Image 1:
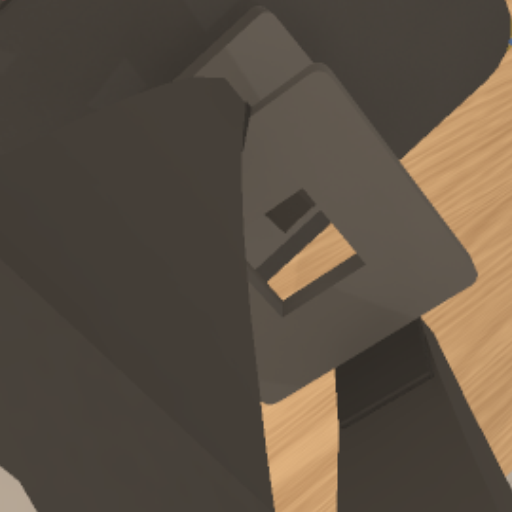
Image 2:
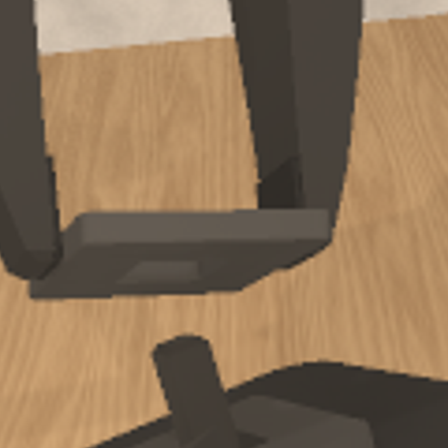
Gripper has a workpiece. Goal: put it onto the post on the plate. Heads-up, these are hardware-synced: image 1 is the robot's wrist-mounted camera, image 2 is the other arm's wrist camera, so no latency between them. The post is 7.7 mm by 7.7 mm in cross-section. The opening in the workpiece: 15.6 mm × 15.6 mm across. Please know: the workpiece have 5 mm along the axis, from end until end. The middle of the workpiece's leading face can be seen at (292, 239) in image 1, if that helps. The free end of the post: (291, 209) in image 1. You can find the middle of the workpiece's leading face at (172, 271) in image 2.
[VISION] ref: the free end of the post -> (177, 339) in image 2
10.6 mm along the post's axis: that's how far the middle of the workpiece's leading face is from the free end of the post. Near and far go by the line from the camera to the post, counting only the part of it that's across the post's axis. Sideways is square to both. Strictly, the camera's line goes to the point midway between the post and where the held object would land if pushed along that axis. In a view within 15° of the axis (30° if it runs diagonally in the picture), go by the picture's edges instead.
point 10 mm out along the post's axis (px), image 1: (314, 240)
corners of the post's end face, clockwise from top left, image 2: (157, 344), (184, 333), (197, 335), (169, 346)
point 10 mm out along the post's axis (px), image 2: (159, 282)
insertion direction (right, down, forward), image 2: [0.28, 0.92, 0.27]
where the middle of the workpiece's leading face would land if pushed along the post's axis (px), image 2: (190, 331)
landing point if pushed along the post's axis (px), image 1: (268, 206)
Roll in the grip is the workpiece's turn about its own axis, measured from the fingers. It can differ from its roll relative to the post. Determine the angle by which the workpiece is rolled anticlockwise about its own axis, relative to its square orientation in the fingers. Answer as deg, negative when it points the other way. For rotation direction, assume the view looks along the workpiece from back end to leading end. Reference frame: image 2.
0
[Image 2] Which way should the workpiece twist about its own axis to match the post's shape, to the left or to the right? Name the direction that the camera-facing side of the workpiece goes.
right
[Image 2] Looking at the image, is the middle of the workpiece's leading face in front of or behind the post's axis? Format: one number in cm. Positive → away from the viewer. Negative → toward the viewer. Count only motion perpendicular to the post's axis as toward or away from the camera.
0.35
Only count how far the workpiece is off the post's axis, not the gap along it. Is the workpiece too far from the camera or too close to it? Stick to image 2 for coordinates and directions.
Too far from the camera, by 3.5 mm.
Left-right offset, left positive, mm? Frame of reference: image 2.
-2.5 mm
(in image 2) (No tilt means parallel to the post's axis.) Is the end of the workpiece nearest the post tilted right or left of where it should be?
left
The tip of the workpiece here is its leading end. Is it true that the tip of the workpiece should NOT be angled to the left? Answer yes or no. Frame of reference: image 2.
yes
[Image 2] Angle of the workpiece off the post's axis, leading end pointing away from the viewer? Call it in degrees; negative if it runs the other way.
-20
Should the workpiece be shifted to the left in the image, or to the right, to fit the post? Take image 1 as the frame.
It should be shifted to the right.
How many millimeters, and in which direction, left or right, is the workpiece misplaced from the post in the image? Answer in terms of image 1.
2.8 mm, left
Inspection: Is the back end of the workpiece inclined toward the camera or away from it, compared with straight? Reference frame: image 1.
The back end is inclined 16° toward the camera.
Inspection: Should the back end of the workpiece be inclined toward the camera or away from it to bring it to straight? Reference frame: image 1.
The back end should be inclined 16° away from the camera.
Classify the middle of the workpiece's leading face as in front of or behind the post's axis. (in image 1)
in front
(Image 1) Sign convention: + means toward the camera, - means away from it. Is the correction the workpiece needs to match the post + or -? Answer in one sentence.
The correction is -.
